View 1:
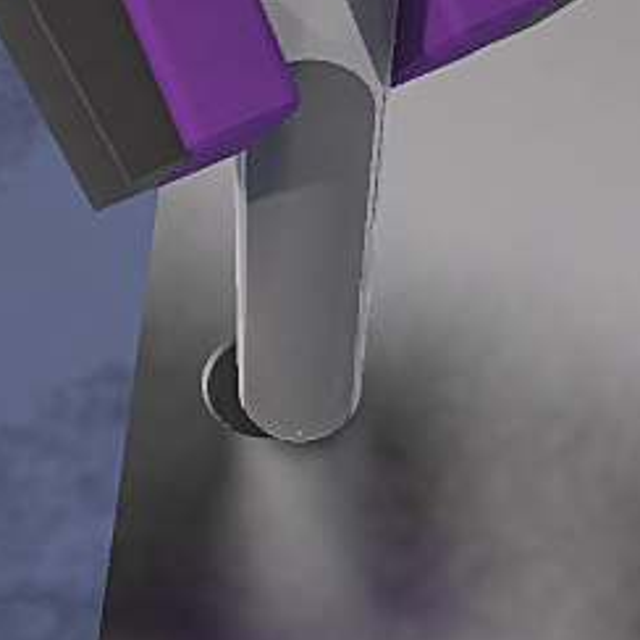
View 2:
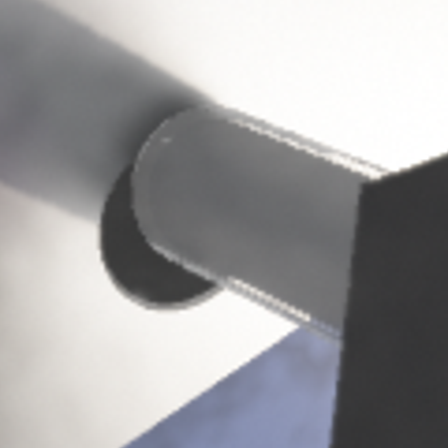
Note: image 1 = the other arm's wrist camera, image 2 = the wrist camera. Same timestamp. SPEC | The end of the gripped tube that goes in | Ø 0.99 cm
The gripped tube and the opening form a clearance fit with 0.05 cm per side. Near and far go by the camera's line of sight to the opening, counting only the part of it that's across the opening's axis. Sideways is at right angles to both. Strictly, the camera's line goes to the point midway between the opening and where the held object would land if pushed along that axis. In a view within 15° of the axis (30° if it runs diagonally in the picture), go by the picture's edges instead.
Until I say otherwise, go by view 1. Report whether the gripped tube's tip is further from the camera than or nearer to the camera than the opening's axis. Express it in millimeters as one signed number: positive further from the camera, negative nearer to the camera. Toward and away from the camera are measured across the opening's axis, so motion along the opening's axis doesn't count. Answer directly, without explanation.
-2
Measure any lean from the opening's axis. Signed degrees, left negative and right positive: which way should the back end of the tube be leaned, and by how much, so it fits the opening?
-2°
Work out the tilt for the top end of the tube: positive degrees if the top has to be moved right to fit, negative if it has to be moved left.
-2°
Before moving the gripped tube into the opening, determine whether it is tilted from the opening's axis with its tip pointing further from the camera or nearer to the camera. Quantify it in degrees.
further, 3°
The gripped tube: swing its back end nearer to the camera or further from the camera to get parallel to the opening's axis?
further
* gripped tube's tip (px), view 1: (299, 394)
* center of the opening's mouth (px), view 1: (271, 381)
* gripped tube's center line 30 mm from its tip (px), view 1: (309, 135)
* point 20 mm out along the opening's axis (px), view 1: (262, 211)
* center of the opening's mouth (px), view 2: (184, 223)
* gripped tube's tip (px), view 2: (196, 181)
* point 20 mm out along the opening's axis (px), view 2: (375, 343)
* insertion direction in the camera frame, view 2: [-0.63, -0.40, 0.67]
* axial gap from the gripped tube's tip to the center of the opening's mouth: 0 mm
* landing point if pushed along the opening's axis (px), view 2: (192, 179)
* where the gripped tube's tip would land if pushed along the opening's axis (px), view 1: (299, 397)
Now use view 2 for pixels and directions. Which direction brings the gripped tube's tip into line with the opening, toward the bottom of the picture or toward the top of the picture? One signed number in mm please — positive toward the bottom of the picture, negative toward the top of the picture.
3
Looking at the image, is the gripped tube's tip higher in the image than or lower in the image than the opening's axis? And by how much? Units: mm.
higher, 3 mm
